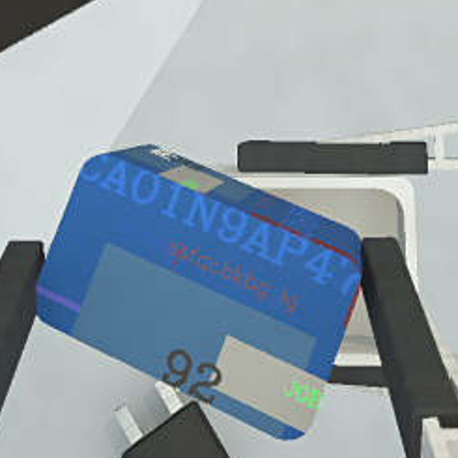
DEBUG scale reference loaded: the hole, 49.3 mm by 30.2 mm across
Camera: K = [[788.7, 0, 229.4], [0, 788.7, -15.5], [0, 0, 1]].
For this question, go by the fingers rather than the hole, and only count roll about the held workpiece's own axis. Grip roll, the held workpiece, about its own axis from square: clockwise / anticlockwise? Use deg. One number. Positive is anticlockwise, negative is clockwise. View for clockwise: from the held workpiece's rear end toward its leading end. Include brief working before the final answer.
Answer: Across its leading end, its midline runs from [110, 206] to [342, 310]
Square in the fingers, that would run from [101, 253] to [350, 260]
So it's rolled about 22° clockwise
Answer: -22

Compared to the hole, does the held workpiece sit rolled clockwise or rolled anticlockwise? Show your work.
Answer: Across its leading end, its midline runs from [110, 206] to [342, 310]
Matched to the hole, that would run from [101, 253] to [350, 260]
So it's rolled about 22° clockwise
Answer: Clockwise

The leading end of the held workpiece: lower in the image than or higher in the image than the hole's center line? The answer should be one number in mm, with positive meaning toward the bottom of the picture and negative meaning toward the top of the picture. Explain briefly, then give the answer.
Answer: Leading end at [222, 256], hole at [275, 269]
Gap along the axis ≈ 3.8 mm
Pushed straight in, it lands at [224, 253]
Its miss has a component of 15.5 px toward the top of the picture
Scale that way ≈ 5.42 px/mm
Offset = 15.5 / 5.42 = 2.9 mm
Answer: -2.9

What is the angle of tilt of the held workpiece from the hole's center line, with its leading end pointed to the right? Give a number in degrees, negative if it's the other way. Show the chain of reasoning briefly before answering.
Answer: Leading end at [222, 256]
20 mm back along its center line: [199, 281]
If it were straight, that would be at [210, 281]
The difference has a component of 11.5 px to the left
At about 6.1 px/mm, that's 11.5 / 6.1 = 1.9 mm
Its rear end leans asin(1.9 / 20) = 5° that way, so its leading end points to the right
Answer: 5
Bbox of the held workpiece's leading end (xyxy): [83, 137, 369, 386]
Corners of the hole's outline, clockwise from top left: [148, 188], [403, 188], [409, 355], [147, 350]
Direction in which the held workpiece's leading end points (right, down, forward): [0.18, 0.14, 0.97]
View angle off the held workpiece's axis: 15°
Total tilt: 5°
